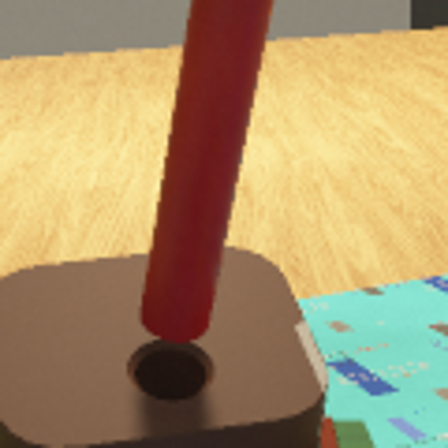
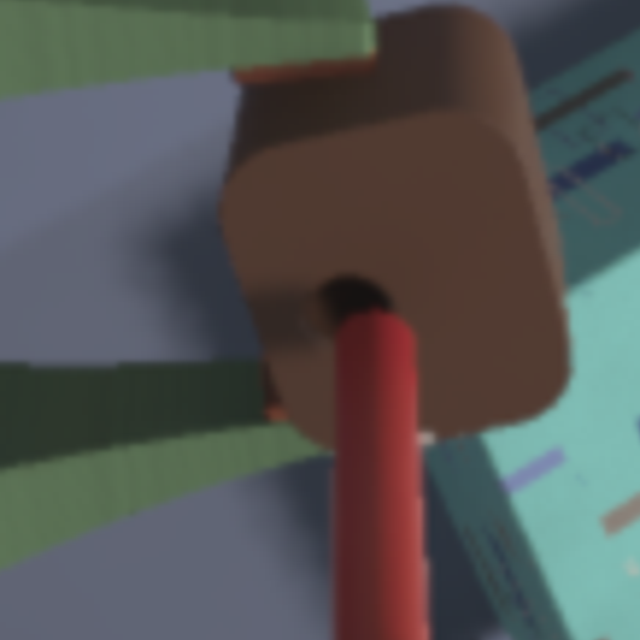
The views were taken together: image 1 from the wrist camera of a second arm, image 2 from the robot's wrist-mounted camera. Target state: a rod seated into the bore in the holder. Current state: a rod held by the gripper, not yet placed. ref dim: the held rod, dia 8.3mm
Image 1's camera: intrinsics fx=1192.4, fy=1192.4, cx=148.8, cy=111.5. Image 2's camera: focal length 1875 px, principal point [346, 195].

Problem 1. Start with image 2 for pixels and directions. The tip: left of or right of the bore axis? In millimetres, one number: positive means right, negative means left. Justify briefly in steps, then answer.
Tip at [374, 343], bore at [347, 314]
Gap along the axis ≈ 5.2 mm
Pushed straight in, it lands at [375, 316]
Its miss has a component of 27.5 px right
Scale that way ≈ 9.41 px/mm
Offset = 27.5 / 9.41 = 2.9 mm
=> 2.9

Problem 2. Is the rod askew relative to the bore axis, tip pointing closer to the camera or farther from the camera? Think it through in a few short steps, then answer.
If it were straight, the rod would be seen about 34° from end-on
It's seen about 40° from end-on
Its back end leans 40 - 34 = 6° farther from the camera, so its tip points closer to the camera
=> closer

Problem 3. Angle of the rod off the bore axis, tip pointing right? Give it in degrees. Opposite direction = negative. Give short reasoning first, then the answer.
Tip at [374, 343]
30 mm back along its center line: [378, 559]
If it were straight, that would be at [365, 532]
The difference has a component of 14.3 px right
At about 11.05 px/mm, that's 14.3 / 11.05 = 1.3 mm
Its back end leans asin(1.3 / 30) = 2° that way, so its tip points left
=> -2
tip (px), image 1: [174, 319]
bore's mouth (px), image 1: [171, 368]
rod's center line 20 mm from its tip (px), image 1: [200, 177]
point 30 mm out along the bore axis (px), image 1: [179, 157]
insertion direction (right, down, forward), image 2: [0.04, -0.49, 0.87]
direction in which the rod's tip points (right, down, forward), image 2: [0.00, -0.58, 0.81]
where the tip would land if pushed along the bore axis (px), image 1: [173, 351]

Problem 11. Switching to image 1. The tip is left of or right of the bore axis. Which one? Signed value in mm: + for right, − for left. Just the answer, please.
0.2
